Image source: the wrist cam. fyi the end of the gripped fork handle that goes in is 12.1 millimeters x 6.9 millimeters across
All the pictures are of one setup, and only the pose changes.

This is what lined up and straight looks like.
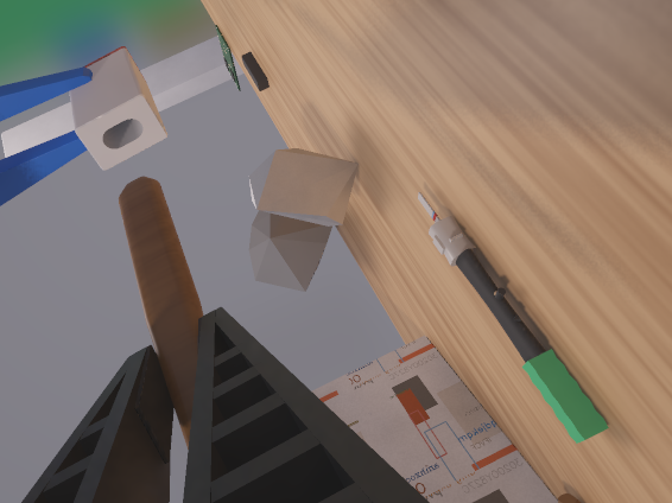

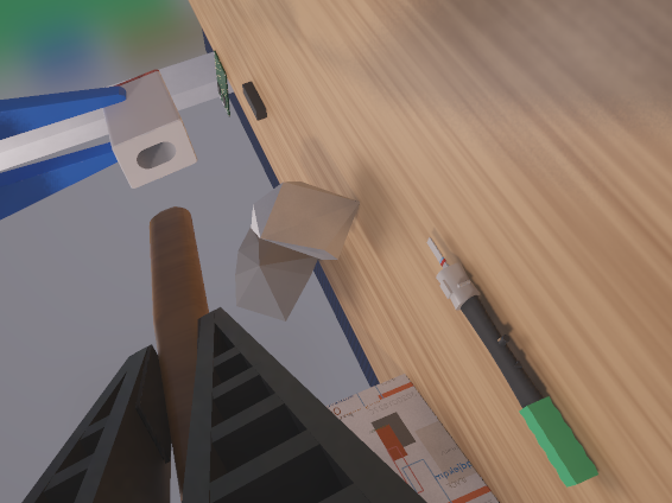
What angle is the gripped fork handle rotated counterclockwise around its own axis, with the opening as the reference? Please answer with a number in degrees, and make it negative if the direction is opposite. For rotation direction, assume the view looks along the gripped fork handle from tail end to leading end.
1
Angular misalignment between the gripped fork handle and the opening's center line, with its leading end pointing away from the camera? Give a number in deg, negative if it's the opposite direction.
13
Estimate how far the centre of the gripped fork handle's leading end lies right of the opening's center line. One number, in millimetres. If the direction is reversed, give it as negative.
-2.1
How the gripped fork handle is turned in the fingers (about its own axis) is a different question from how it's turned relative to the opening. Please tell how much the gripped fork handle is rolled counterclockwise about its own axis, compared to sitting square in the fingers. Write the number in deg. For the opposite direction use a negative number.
-7
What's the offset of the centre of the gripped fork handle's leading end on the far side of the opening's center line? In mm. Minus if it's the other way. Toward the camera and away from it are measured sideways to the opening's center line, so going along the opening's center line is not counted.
1.2
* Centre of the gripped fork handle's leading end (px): (169, 215)
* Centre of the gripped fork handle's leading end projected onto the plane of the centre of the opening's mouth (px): (151, 160)

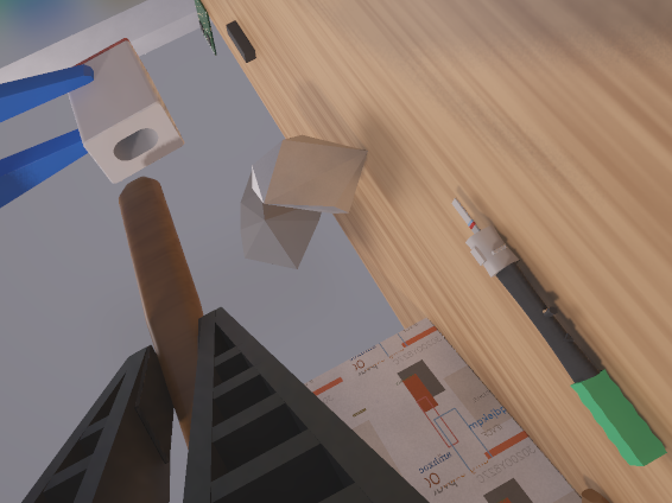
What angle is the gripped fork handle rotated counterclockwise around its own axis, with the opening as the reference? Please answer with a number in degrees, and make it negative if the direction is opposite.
0
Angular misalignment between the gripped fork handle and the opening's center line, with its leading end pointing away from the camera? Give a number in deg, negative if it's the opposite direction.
6
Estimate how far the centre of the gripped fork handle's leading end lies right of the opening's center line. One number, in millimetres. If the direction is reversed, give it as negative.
-3.7
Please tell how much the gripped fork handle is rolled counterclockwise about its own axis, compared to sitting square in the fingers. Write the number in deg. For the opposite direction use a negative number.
0
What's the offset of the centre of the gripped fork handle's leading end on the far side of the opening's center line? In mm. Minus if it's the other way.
6.7
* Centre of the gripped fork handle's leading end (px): (137, 185)
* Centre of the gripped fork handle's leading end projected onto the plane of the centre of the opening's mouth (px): (130, 166)
